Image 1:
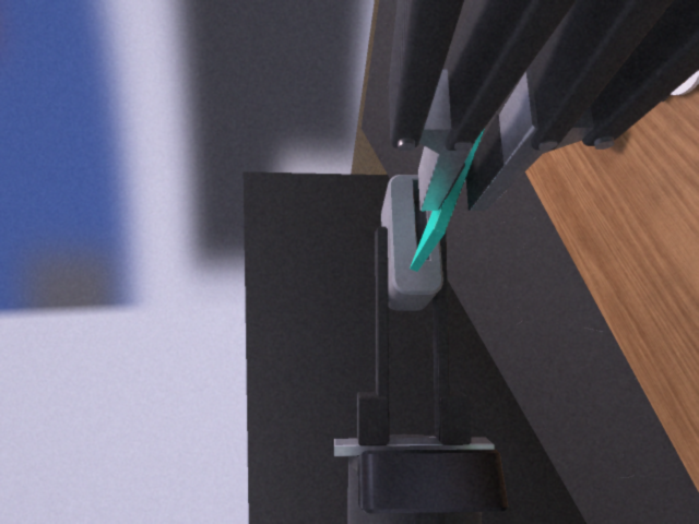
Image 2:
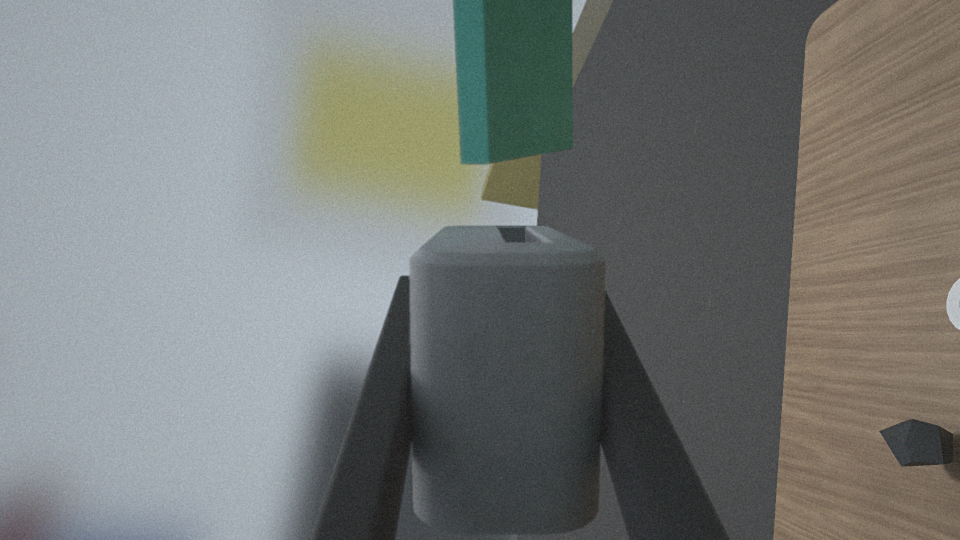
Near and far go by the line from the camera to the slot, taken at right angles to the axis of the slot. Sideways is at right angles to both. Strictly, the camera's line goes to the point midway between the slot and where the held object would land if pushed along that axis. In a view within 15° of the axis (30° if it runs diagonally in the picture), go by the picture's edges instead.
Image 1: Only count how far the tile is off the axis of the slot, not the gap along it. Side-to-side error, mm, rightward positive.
6.7 mm
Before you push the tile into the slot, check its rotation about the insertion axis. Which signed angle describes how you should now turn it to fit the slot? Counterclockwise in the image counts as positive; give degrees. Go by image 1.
+23°
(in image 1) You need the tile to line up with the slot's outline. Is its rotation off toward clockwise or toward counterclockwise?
It's off toward clockwise.
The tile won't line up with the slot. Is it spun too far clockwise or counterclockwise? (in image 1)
It's spun 23° too far clockwise.
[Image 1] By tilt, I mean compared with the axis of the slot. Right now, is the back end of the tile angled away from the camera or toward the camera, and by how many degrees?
Toward the camera, 7 degrees
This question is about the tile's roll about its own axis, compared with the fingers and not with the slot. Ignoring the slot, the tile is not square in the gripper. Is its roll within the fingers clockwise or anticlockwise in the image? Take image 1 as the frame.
Clockwise
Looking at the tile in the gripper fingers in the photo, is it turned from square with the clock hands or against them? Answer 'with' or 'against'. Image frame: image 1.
with
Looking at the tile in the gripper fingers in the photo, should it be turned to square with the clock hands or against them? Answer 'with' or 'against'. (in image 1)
against
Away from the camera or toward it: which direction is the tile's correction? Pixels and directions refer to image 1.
Away from the camera.
